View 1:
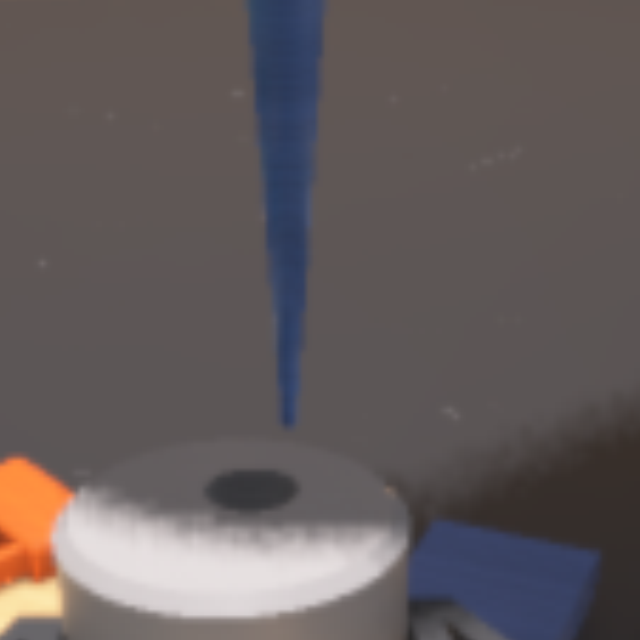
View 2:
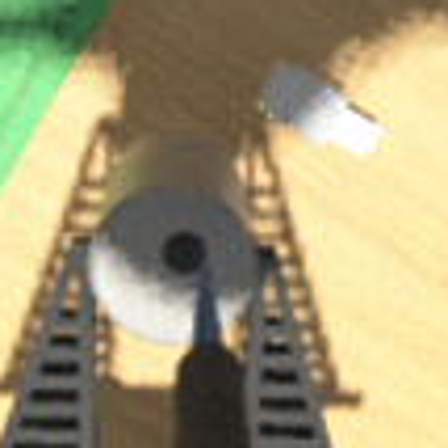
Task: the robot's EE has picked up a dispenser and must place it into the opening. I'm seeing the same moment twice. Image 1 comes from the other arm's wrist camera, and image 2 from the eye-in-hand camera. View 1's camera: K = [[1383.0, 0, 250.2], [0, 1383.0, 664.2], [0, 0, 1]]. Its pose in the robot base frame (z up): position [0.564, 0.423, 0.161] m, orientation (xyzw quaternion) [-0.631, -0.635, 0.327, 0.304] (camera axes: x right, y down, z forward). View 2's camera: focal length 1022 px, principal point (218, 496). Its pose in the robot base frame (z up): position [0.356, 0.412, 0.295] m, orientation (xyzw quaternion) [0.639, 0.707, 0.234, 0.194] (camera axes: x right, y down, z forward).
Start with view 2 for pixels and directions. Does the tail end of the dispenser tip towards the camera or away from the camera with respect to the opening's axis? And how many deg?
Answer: away, 2°
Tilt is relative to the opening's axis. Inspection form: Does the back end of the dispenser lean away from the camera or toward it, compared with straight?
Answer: The back end leans 2° away from the camera.
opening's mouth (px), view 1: (251, 489)
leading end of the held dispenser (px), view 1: (289, 423)
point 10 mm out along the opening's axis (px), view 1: (248, 398)
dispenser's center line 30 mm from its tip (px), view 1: (286, 110)
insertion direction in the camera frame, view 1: [0.03, 0.83, 0.56]
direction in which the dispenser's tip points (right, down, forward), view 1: [0.02, 0.81, 0.59]
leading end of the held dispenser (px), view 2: (203, 264)
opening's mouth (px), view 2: (184, 253)
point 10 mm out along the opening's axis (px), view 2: (184, 270)
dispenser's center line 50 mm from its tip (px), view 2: (209, 380)
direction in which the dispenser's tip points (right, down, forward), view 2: [-0.03, -0.57, 0.82]
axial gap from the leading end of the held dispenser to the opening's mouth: 7 mm
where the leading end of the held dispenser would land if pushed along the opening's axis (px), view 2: (203, 252)
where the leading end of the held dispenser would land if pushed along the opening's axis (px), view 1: (290, 486)
